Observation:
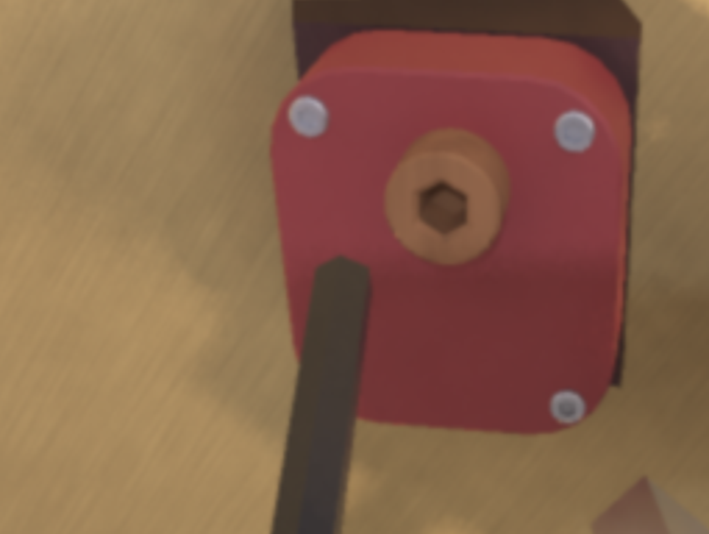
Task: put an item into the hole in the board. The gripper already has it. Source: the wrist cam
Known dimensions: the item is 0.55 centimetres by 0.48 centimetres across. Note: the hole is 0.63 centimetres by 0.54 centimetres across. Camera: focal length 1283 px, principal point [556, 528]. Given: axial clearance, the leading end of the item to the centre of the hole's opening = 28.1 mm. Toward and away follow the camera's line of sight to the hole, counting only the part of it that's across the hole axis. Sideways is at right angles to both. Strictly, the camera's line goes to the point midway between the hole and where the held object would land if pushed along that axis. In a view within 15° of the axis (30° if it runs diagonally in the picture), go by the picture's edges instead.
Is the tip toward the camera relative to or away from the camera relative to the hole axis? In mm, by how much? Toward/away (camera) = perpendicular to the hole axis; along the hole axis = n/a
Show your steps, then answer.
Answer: Tip at [344, 276], hole at [441, 210]
Gap along the axis ≈ 28.1 mm
Pushed straight in, it lands at [408, 163]
Its miss has a component of 24.5 px toward the camera
Scale that way ≈ 8.47 px/mm
Offset = 24.5 / 8.47 = 2.9 mm
So: Toward, 2.9 mm

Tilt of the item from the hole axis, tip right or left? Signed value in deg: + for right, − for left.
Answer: -13

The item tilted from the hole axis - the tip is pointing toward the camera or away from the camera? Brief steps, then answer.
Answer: If it were straight, the item would be seen about 30° from end-on
It's seen about 42° from end-on
Its rear end leans 42 - 30 = 12° away from the camera, so its tip points toward the camera
So: Toward
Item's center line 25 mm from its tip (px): [312, 490]
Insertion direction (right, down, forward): [0.11, -0.59, 0.80]
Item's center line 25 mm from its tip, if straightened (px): [262, 420]
